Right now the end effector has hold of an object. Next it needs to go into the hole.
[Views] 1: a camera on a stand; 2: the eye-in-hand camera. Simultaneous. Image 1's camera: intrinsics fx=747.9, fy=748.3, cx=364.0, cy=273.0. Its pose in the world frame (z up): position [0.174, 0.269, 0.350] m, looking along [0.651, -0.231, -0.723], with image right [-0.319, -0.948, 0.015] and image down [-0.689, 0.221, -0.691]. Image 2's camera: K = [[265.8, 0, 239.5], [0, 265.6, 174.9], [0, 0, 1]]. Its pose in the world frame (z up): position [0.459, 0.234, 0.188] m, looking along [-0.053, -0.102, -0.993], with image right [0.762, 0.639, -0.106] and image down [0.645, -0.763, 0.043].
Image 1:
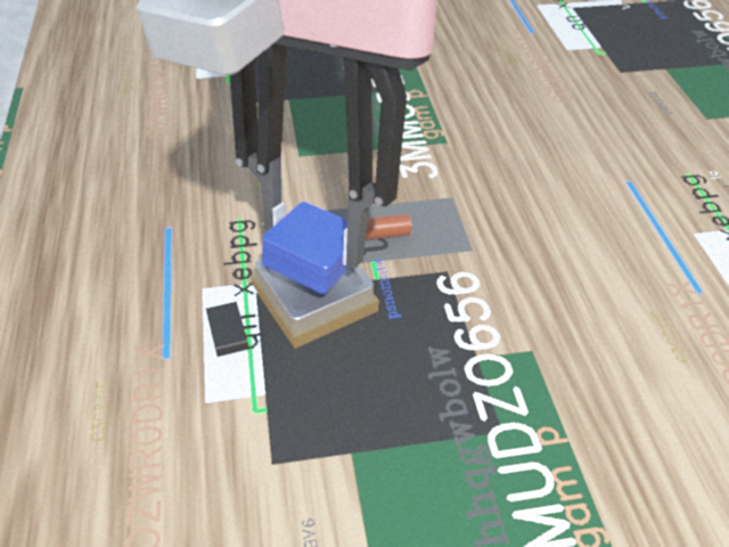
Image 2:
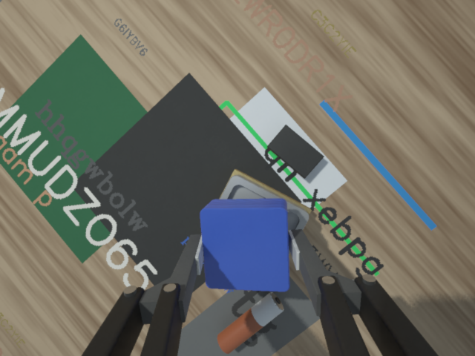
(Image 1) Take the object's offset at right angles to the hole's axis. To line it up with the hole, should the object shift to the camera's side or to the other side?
the other side

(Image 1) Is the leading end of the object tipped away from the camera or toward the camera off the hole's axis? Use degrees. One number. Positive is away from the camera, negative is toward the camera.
-3

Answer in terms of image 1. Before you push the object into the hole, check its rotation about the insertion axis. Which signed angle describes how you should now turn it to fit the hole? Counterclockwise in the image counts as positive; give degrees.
-30°

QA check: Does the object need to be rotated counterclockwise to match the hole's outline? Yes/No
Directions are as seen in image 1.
No

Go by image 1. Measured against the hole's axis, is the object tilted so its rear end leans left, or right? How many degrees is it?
Right, 7°

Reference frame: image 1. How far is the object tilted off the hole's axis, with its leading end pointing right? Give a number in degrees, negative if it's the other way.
-7
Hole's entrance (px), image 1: (313, 273)
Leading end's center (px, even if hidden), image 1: (311, 259)
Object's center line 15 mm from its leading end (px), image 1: (313, 239)
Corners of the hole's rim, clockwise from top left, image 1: (262, 263), (328, 237), (365, 283), (297, 312)
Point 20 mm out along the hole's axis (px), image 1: (312, 249)
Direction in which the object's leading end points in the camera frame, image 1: [-0.12, 0.73, 0.67]
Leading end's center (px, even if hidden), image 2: (249, 235)
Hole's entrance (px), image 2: (251, 231)
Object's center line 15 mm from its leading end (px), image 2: (245, 246)
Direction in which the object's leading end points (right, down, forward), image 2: [0.16, -0.16, 0.97]
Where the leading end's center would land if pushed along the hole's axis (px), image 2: (251, 229)
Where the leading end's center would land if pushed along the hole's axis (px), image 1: (312, 274)
